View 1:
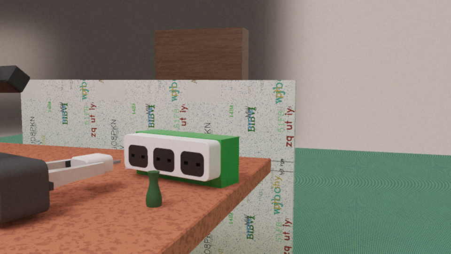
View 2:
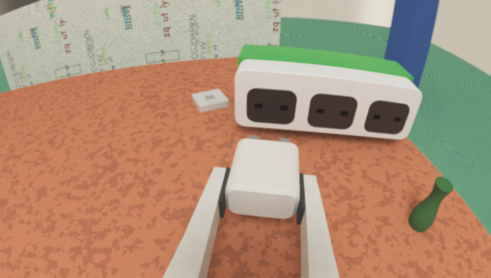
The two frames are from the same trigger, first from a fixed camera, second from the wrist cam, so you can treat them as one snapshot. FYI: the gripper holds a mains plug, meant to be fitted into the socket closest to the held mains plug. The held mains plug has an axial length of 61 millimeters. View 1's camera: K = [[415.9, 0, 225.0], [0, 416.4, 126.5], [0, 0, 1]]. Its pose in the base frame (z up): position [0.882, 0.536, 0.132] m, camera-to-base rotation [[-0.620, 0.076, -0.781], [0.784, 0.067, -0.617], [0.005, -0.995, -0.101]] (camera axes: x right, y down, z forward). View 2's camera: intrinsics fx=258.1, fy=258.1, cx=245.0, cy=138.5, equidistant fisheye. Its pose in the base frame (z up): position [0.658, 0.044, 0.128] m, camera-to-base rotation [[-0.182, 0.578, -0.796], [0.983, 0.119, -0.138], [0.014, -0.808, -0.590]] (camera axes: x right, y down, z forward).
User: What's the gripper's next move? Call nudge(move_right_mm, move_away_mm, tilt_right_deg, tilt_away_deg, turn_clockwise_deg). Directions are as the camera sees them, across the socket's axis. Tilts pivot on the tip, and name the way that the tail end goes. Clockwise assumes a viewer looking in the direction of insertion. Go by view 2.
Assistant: nudge(-0.1, 0.0, 1, 0, 0)

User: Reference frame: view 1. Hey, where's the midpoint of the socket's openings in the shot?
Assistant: (138, 156)

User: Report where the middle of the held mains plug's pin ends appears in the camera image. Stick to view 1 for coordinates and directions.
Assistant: (114, 160)

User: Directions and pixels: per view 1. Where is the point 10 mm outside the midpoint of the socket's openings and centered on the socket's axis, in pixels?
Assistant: (133, 157)

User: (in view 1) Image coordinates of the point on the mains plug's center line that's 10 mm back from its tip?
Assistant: (109, 161)

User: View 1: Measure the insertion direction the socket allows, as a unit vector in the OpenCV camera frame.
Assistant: [0.57, -0.08, 0.82]

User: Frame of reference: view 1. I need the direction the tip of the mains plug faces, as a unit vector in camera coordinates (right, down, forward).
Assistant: [0.59, -0.08, 0.81]

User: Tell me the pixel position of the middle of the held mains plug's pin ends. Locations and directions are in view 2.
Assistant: (269, 138)

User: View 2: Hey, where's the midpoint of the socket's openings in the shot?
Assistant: (271, 107)

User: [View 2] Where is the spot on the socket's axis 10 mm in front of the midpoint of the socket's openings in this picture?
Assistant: (270, 112)

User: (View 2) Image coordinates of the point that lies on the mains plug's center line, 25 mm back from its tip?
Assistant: (266, 161)

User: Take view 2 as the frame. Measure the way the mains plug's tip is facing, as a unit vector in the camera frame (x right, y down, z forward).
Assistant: [0.14, -0.58, 0.80]

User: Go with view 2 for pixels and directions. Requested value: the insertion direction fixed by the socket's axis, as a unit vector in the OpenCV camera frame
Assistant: [0.12, -0.58, 0.80]

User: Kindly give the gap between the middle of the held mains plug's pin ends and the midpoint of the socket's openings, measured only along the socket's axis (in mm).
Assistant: 46.5

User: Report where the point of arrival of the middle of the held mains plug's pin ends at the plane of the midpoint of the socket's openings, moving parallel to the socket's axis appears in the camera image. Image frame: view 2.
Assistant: (271, 107)

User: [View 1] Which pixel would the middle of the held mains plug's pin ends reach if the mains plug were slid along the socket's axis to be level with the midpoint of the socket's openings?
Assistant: (138, 156)
